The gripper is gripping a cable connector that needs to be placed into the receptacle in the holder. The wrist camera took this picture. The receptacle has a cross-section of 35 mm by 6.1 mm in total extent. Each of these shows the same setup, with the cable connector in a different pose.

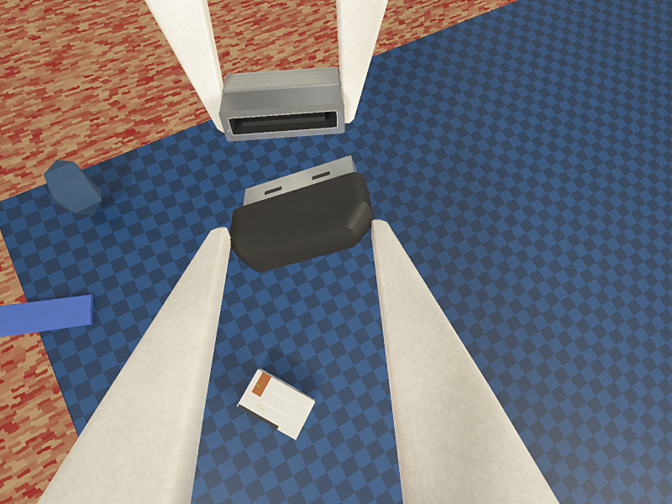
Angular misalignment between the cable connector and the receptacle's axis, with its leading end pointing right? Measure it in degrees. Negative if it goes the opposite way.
+1.2
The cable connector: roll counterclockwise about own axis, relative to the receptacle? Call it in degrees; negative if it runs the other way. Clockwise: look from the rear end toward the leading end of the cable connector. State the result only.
+16.7
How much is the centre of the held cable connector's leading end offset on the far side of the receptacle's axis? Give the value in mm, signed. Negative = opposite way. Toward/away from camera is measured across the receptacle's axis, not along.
+4.3
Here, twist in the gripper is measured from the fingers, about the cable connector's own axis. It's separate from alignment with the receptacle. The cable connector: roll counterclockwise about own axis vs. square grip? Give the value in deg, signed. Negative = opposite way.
+16.8
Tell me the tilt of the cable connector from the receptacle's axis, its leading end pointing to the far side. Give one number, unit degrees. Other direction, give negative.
+3.8
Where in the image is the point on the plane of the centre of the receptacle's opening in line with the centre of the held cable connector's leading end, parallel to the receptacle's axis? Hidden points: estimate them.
(298, 134)

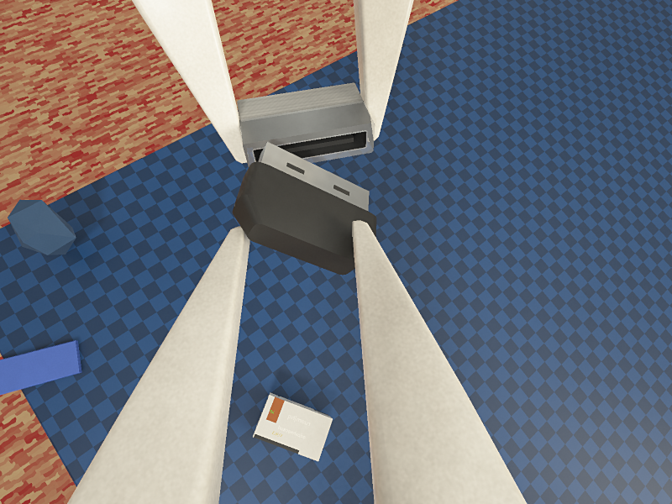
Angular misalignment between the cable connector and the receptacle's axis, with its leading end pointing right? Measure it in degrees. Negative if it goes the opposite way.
+17.7
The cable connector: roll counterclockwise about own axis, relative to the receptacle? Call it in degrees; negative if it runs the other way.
-31.7
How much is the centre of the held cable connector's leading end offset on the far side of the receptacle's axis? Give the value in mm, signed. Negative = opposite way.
+2.5
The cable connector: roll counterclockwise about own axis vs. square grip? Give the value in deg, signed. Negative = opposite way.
-31.7
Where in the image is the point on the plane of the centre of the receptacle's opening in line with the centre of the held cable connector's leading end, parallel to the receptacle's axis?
(311, 155)

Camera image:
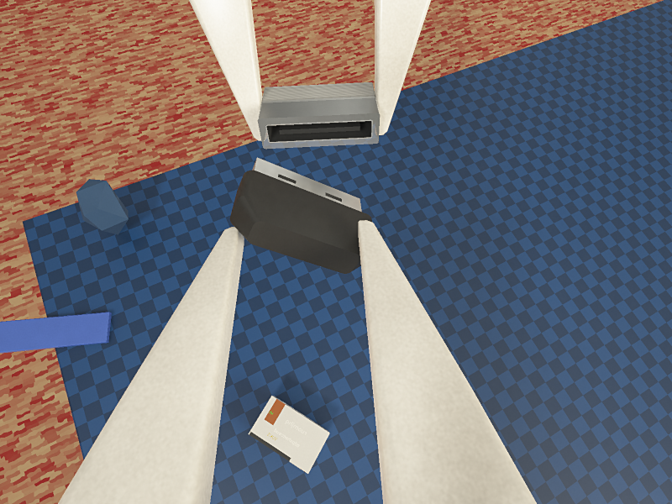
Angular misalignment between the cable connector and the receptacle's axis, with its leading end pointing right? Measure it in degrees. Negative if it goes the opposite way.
-0.1
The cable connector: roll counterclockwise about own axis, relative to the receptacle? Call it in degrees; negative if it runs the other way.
-28.9
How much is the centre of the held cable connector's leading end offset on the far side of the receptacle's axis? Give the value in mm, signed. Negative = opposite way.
+6.1
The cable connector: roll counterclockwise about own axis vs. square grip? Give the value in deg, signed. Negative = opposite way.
-28.9
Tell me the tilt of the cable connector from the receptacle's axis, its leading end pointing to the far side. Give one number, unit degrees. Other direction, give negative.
+4.4
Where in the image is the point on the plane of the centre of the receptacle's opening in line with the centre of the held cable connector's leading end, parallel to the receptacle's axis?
(308, 146)

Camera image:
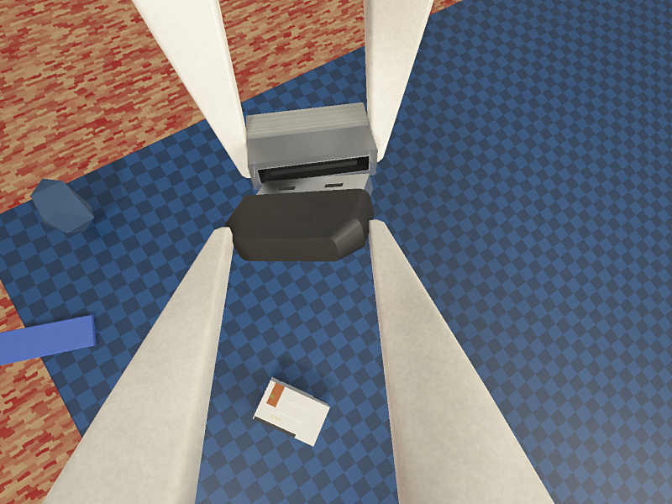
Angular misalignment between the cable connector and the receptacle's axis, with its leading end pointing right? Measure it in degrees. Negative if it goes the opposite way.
+22.3
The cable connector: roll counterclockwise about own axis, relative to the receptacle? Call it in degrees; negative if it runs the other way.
+13.8
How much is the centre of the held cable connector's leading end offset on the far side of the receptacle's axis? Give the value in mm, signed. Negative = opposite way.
-0.2
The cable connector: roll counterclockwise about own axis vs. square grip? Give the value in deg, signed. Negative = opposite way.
+12.5
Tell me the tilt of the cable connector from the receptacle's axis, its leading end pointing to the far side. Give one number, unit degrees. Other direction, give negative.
+13.3
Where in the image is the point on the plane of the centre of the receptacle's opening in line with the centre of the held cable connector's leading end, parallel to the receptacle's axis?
(314, 169)

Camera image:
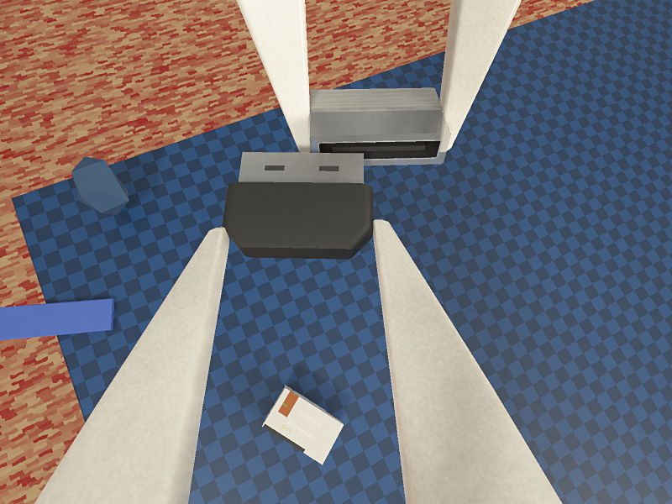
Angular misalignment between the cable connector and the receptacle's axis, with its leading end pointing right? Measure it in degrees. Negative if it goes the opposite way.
+4.9
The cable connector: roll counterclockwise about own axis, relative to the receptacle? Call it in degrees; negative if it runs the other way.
+1.9
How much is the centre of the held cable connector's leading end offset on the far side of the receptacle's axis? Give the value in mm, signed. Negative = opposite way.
-1.5
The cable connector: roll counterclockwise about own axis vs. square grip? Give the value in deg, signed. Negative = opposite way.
+0.6
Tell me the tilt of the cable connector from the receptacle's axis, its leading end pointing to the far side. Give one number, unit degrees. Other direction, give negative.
-16.2
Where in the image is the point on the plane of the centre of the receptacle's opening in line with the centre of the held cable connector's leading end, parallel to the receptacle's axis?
(303, 152)

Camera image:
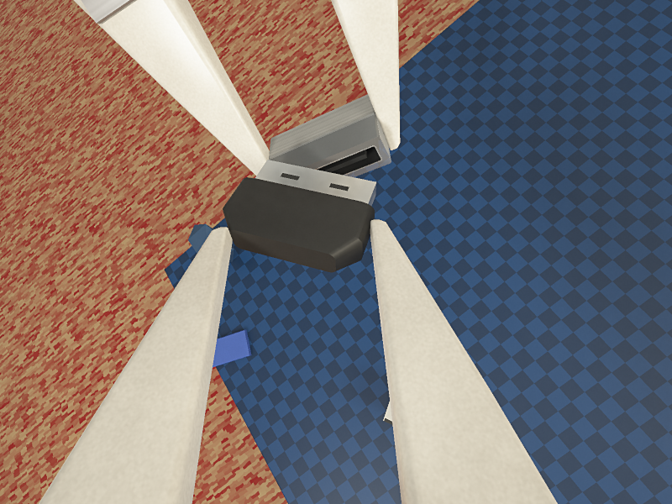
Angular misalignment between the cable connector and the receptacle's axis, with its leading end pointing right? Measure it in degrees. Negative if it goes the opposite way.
+20.8
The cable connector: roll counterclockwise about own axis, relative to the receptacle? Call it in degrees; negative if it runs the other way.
-24.2
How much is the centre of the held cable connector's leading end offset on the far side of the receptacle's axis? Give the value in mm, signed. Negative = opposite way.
-5.3
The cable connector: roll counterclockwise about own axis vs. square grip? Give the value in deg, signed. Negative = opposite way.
-0.1
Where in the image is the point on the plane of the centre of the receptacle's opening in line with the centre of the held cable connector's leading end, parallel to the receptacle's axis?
(320, 160)

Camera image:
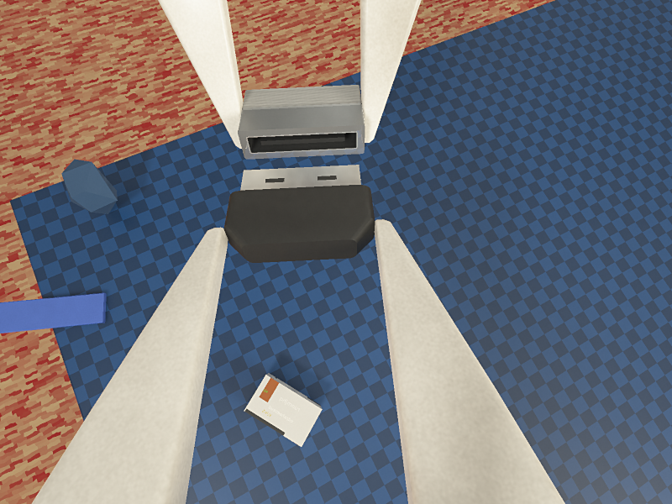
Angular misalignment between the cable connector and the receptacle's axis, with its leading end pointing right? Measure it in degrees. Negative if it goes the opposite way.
0.0
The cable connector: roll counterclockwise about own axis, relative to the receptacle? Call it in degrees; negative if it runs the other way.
0.0
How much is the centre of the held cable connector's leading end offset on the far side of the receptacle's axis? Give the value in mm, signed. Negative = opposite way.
0.0
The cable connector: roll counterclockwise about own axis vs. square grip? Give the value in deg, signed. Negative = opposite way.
0.0
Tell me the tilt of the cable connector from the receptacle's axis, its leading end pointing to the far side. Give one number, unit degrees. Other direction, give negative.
0.0
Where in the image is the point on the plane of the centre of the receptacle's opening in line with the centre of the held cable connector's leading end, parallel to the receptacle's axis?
(302, 142)

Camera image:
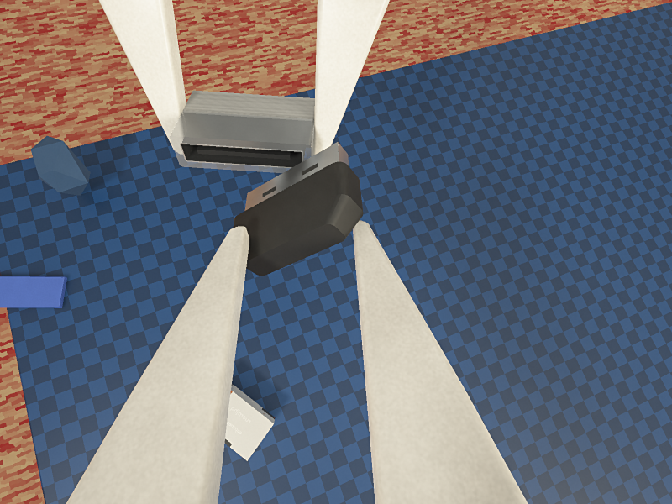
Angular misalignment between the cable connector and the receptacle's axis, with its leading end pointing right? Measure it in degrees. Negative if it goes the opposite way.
-4.7
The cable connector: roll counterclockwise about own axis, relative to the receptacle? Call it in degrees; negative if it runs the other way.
+35.9
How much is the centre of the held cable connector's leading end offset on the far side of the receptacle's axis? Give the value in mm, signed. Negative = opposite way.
+0.1
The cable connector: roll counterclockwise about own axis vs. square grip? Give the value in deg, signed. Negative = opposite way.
+31.9
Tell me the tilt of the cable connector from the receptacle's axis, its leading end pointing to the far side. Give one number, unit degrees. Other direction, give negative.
+1.6
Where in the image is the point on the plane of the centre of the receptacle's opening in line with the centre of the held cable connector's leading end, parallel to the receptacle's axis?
(295, 170)
